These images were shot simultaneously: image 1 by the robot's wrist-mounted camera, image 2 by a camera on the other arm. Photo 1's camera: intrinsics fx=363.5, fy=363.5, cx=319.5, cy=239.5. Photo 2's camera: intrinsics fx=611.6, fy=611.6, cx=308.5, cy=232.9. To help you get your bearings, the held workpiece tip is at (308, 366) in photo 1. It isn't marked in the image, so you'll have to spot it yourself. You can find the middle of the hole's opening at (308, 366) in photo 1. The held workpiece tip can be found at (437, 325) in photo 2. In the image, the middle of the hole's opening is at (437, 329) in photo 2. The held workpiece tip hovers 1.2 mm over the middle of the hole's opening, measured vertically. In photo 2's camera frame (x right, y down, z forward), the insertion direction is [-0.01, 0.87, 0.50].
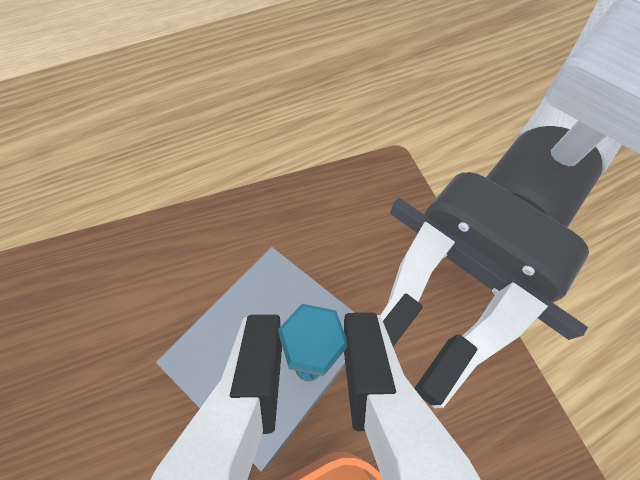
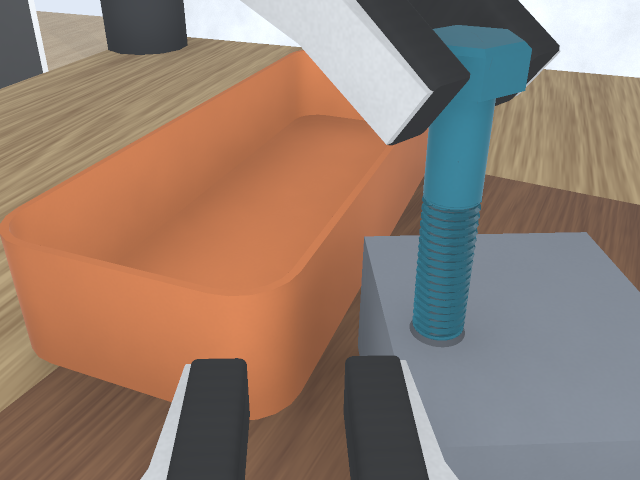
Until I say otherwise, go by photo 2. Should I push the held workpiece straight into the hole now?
Yes. It's lined up and straight, so push it straight in.
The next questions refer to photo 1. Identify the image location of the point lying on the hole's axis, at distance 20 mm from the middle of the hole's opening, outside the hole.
(308, 359)
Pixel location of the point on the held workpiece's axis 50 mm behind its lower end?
(311, 345)
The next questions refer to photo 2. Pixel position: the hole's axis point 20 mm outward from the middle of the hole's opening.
(447, 255)
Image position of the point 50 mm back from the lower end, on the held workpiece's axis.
(461, 115)
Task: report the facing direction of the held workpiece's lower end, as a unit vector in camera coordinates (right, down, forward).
[0.02, 0.86, 0.50]
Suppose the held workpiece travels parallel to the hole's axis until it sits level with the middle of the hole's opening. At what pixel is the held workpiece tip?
(437, 329)
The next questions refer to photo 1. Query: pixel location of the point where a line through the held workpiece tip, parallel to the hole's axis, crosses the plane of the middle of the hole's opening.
(308, 366)
